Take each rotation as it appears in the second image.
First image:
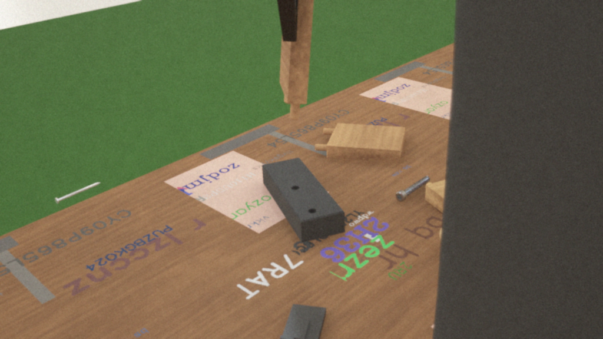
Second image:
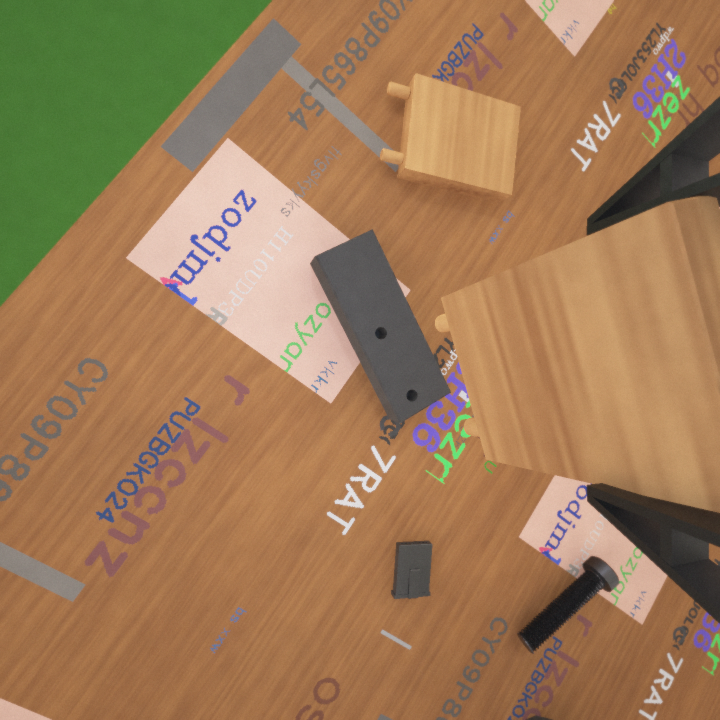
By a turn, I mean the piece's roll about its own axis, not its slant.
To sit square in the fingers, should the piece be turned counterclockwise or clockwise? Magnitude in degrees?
clockwise, 15 deg

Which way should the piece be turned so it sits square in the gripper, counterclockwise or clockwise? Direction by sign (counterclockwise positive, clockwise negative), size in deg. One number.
-15

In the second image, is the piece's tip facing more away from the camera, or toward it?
away
